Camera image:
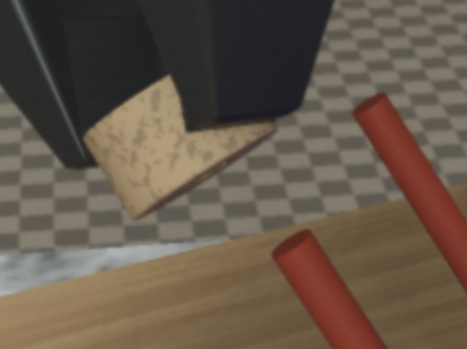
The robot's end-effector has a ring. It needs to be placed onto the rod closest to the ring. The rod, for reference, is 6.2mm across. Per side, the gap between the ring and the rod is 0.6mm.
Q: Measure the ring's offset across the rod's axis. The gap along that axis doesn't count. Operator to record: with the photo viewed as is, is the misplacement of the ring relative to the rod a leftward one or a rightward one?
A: Leftward
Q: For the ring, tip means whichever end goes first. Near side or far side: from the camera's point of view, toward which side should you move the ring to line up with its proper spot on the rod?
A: Far side
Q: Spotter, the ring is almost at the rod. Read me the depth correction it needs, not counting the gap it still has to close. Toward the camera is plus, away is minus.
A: -3 mm
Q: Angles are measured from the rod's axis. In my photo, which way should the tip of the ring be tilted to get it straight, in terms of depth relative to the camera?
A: Away from the camera
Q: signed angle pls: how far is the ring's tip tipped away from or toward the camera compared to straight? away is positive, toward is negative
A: -16°
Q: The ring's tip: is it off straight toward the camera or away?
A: Toward, by 16°.
